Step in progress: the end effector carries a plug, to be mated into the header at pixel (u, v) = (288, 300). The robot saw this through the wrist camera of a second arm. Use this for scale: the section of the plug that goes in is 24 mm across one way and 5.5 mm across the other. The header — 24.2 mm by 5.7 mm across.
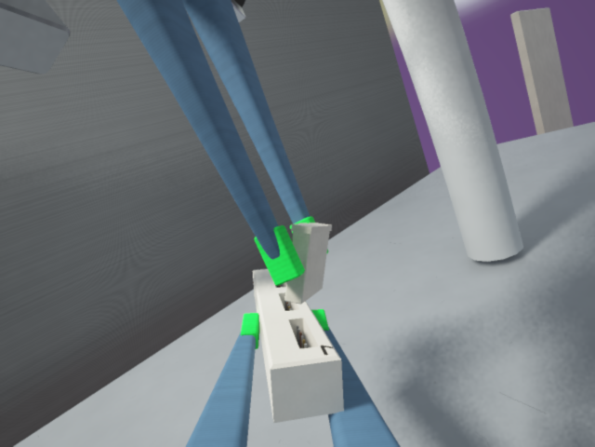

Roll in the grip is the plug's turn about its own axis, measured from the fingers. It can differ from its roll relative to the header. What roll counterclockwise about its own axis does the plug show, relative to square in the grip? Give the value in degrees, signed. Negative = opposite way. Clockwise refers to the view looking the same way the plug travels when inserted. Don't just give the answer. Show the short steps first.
Across its leading end, its midline runs from (297, 292) to (313, 296)
Square in the fingers, that would run from (296, 292) to (313, 296)
So it's rolled about 1° clockwise
So: -1
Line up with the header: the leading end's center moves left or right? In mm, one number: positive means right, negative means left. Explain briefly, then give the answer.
Leading end at (305, 294), header at (288, 300)
Gap along the axis ≈ 12.2 mm
Pushed straight in, it lands at (307, 331)
Its miss has a component of 17.0 px right
Scale that way ≈ 2.71 px/mm
Offset = 17.0 / 2.71 = 6.3 mm
So: -6.3
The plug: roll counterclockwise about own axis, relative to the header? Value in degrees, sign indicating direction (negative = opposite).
-28
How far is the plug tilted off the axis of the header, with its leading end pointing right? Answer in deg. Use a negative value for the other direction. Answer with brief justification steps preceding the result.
Leading end at (305, 294)
20 mm back along its center line: (312, 232)
If it were straight, that would be at (301, 232)
The difference has a component of 11.5 px right
At about 3.16 px/mm, that's 11.5 / 3.16 = 3.6 mm
Its tail end leans asin(3.6 / 20) = 10° that way, so its leading end points left
So: -10
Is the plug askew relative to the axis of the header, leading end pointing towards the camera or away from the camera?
towards
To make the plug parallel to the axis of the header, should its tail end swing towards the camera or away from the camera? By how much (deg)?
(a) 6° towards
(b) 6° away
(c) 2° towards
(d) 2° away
c
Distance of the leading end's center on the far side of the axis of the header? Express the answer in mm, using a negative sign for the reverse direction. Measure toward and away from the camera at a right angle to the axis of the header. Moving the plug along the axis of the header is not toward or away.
-32.5
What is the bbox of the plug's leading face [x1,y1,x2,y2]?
[284, 286, 322, 304]
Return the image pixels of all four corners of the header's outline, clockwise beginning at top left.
(278, 293), (290, 291), (299, 309), (285, 311)
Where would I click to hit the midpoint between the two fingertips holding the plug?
(306, 267)
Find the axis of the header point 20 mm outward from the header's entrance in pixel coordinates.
(285, 253)
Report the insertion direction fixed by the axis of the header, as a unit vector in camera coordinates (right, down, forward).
[0.06, 0.99, 0.10]
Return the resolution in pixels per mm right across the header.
2.4
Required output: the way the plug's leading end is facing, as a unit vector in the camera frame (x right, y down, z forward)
[-0.12, 0.99, 0.06]
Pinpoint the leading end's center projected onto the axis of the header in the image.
(286, 271)
